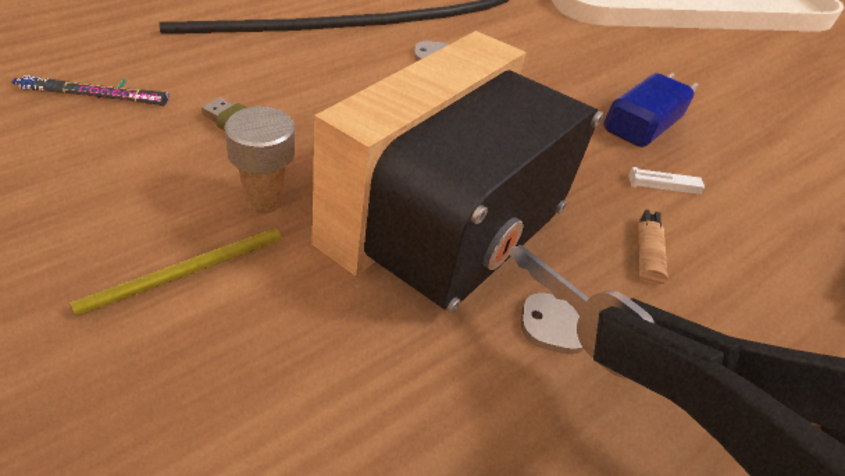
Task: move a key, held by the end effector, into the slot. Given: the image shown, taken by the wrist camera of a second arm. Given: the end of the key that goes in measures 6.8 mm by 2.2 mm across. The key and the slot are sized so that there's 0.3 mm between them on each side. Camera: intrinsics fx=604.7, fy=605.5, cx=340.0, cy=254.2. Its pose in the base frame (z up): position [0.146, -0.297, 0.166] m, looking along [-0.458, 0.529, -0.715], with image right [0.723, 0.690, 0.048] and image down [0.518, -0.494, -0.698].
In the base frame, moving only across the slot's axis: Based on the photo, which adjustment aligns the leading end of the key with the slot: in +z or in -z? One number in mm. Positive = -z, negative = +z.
+1.3
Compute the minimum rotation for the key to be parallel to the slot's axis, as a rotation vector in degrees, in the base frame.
[0, 6, 16]
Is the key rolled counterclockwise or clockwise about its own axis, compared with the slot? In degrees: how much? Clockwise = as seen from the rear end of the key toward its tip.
Hard to tell from this view: somewhere between 16° clockwise and 17° counterclockwise. A closer look or another angle would help.
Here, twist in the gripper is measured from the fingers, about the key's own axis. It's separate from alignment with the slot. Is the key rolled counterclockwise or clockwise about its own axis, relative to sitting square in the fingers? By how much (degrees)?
Can't tell exactly from this view: probably between 20° clockwise and 13° counterclockwise. I'd look again from closer, or from another side.
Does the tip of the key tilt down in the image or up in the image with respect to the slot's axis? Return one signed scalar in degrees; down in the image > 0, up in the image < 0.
-7
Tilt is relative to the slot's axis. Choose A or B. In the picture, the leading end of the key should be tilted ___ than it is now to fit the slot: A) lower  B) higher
A
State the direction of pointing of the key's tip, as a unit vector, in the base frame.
[-0.95, 0.28, -0.11]
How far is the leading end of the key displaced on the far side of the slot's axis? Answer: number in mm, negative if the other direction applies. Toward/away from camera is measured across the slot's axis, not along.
-2.1
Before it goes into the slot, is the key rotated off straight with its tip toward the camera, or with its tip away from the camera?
It's rotated with its tip away from the camera.
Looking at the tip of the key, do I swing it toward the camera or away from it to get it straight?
Toward
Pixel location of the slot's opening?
[506, 246]
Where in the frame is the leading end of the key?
[510, 249]
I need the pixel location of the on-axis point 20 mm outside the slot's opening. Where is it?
[558, 277]
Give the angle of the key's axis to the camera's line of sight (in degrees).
60°
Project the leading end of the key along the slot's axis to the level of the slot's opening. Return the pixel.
[505, 246]
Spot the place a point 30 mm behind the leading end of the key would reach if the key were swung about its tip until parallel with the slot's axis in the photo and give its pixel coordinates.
[591, 297]
